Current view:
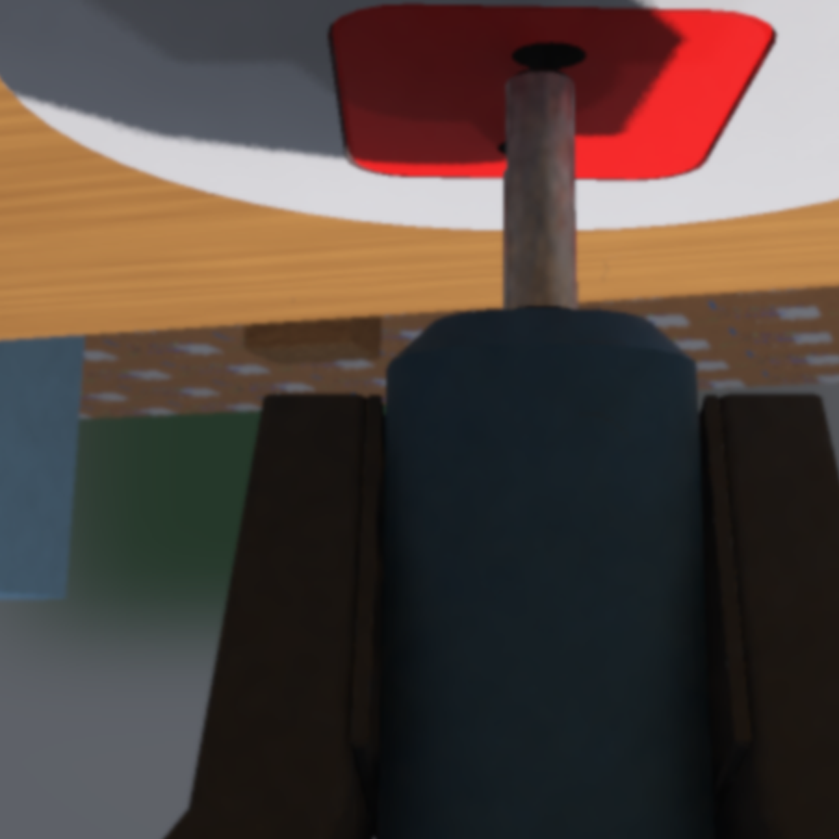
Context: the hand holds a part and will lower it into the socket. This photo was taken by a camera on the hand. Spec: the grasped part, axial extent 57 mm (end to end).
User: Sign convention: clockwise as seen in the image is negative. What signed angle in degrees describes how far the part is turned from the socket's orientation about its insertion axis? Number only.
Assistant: 2
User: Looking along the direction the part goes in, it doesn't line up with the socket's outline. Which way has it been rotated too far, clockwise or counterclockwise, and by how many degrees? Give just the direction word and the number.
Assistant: counterclockwise 2
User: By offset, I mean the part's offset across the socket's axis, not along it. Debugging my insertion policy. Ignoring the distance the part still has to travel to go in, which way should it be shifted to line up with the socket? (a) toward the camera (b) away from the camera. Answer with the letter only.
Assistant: a
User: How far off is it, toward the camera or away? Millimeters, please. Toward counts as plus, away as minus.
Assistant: -1 mm
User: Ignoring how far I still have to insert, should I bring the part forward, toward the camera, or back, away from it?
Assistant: I should bring it forward.
